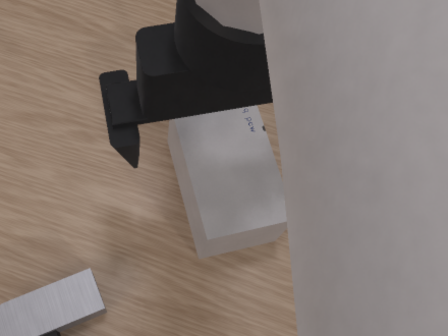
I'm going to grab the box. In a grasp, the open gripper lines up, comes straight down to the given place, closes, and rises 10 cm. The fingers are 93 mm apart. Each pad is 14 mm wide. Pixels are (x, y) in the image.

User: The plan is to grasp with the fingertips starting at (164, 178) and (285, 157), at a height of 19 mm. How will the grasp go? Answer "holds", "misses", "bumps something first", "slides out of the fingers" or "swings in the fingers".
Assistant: holds
